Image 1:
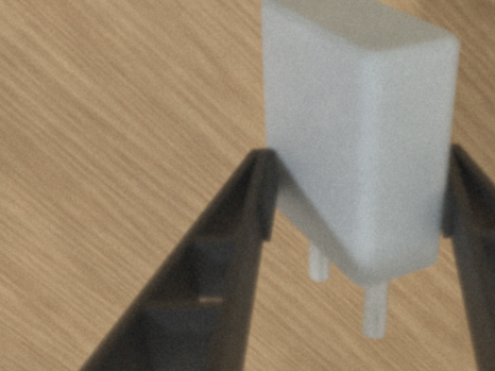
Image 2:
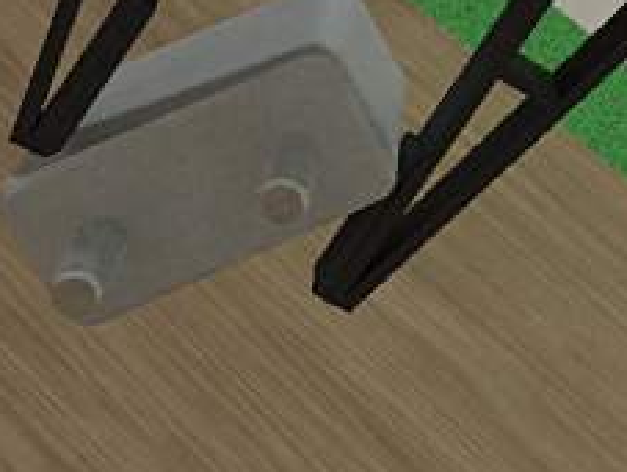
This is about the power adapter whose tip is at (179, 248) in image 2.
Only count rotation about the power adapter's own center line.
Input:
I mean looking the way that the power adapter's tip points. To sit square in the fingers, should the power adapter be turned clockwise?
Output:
yes
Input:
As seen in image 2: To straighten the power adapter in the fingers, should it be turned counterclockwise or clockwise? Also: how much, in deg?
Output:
counterclockwise, 31°
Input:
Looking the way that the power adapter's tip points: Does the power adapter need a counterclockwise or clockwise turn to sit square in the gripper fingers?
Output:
clockwise
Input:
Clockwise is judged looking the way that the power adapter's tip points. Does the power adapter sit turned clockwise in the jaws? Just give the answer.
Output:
no
